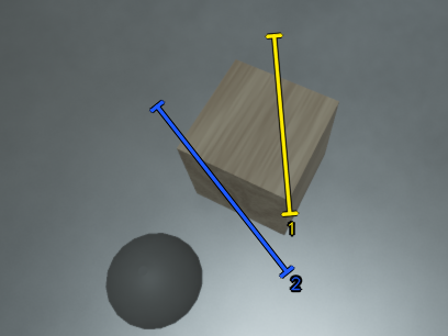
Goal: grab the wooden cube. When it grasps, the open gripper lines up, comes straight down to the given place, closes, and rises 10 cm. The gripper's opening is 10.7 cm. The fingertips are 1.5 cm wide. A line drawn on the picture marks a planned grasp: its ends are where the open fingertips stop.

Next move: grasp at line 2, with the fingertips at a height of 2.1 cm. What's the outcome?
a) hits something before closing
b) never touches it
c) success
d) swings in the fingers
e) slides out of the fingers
c
